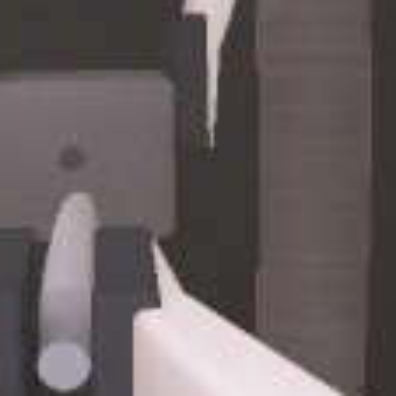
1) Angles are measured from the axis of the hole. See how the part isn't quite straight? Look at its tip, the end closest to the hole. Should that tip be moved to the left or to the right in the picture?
Left
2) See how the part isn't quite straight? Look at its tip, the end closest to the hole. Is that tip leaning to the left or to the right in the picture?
Right
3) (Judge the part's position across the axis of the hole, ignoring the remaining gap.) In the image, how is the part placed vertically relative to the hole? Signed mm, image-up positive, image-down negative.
-2.9 mm
